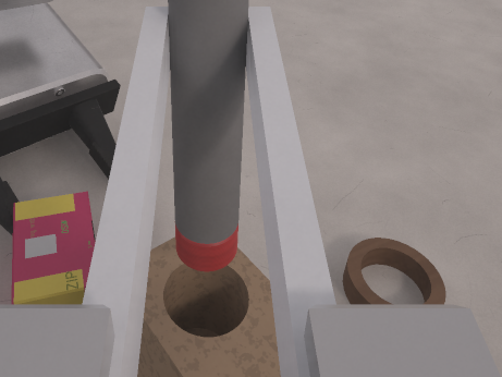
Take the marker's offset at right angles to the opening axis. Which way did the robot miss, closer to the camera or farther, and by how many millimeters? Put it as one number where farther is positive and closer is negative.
+0.6 mm
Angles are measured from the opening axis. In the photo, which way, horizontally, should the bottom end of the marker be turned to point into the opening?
Left
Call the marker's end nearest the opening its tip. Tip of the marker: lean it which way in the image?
Left
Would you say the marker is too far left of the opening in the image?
Yes
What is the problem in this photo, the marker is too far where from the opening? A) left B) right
A
